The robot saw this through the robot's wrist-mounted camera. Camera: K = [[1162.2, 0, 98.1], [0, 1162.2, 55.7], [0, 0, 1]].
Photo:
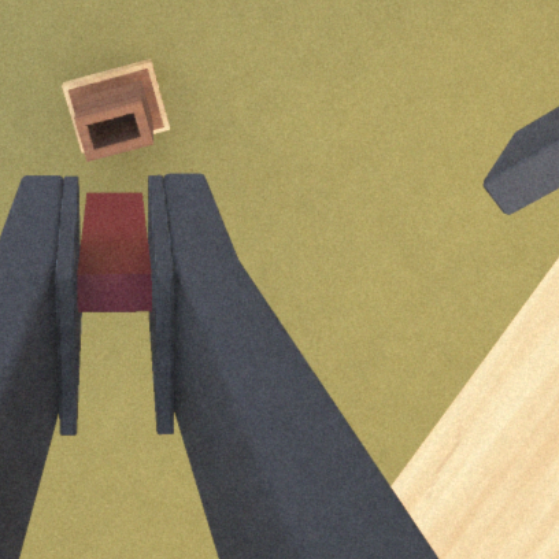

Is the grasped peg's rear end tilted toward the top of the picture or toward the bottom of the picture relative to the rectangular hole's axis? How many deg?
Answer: up, 5°

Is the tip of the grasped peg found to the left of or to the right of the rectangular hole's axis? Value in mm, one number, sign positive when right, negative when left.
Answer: +1.0

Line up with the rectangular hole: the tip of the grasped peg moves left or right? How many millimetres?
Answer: left, 1.0 mm

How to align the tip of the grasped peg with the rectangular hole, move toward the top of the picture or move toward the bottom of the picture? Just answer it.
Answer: up

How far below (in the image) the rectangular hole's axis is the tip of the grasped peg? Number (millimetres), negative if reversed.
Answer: +3.8

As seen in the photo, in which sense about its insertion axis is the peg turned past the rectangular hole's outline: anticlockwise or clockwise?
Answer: clockwise

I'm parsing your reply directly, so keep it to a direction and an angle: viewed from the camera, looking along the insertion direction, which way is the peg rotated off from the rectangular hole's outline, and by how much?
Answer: clockwise 15°

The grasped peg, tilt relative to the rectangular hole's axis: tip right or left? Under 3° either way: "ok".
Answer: ok

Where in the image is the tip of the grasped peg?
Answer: x=114, y=206

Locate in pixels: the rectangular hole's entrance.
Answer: x=113, y=131

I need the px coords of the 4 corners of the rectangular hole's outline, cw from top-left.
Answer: x=87, y=125, x=133, y=112, x=140, y=137, x=94, y=149

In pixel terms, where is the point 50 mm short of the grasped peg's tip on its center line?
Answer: x=114, y=292

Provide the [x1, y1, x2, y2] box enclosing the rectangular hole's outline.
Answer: [87, 112, 140, 149]

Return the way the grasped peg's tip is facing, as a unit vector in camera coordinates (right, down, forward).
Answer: [0.01, -0.09, 1.00]

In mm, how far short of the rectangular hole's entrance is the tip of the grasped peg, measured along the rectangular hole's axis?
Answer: Can't tell exactly from nearly end-on: roughly 19 to 44 mm. A side view would help.

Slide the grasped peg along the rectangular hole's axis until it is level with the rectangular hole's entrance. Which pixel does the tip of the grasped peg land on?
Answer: x=119, y=149
